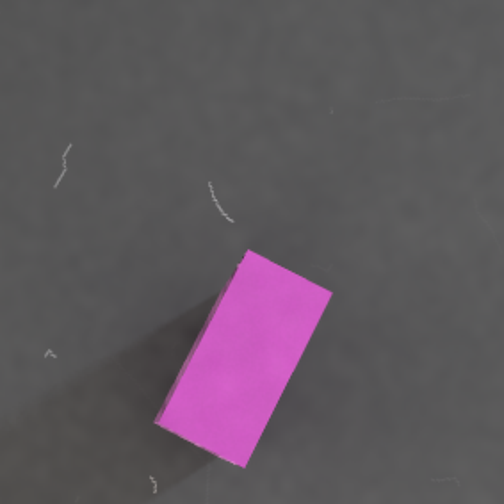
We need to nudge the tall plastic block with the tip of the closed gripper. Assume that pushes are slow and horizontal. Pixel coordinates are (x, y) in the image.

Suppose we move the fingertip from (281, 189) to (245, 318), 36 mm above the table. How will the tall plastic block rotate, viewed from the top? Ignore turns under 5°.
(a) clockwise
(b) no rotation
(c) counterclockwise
b
